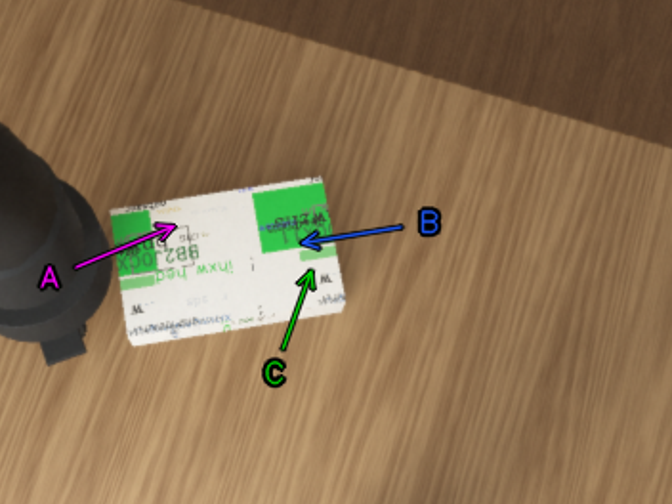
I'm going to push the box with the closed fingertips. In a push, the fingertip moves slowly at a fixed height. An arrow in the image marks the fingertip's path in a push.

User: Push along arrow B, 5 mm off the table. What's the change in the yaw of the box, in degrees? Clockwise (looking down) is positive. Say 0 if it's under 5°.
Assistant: 0
